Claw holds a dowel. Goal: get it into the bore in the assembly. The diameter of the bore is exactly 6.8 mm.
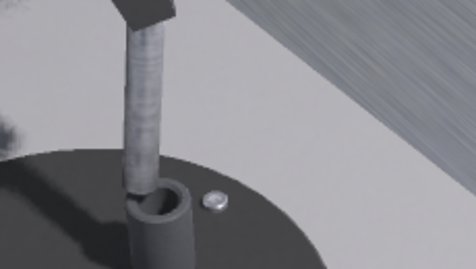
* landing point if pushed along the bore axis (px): [140, 191]
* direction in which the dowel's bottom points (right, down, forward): [-0.06, 0.83, 0.55]
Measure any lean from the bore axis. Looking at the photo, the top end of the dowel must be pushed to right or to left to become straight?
left
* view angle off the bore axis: 47.0 deg
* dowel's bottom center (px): [139, 188]
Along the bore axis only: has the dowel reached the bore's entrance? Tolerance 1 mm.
yes
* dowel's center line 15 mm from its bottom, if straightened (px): [132, 117]
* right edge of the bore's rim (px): [178, 196]
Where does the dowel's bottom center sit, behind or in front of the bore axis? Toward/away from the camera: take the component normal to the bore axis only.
behind
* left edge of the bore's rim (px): [136, 200]
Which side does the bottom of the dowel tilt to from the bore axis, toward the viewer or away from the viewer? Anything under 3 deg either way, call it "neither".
toward
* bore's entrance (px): [157, 198]
